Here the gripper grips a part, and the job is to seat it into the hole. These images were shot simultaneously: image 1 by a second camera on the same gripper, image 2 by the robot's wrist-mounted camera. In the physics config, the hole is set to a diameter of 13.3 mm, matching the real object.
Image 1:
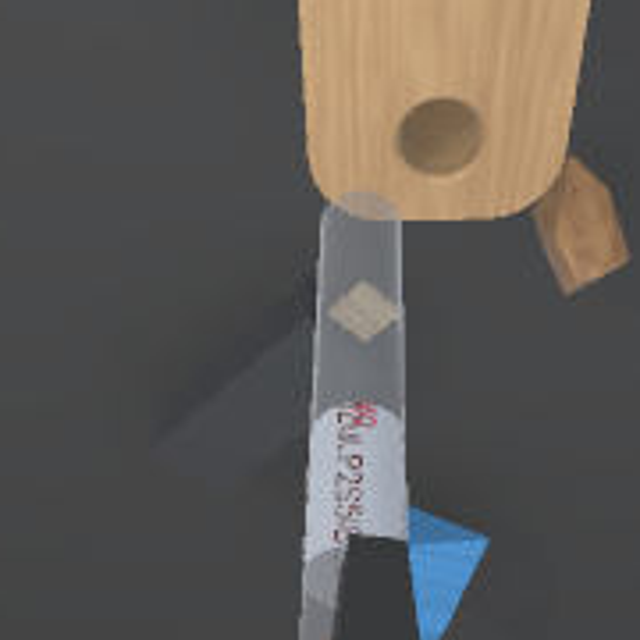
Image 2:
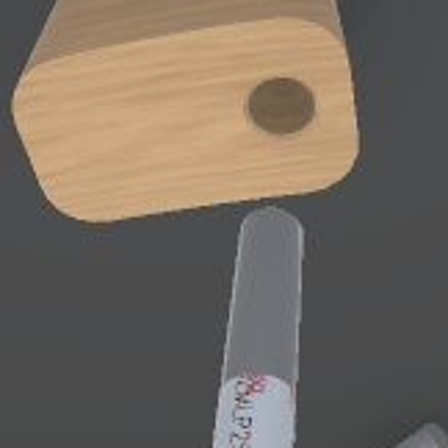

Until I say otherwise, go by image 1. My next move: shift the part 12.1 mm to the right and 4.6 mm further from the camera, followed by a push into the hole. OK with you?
No. Tilt the part's rear end 4 degrees further from the camera, pivoting on its leading end. Then make that move, and slide it straight in.
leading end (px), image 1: [360, 223]
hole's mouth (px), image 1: [440, 142]
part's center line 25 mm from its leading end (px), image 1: [359, 337]
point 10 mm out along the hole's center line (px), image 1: [442, 182]
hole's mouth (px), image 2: [281, 108]
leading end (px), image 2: [271, 230]
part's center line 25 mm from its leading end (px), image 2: [264, 318]
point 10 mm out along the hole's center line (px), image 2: [283, 132]
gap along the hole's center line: 24.8 mm
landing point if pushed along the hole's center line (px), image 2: [269, 161]
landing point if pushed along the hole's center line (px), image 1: [363, 118]
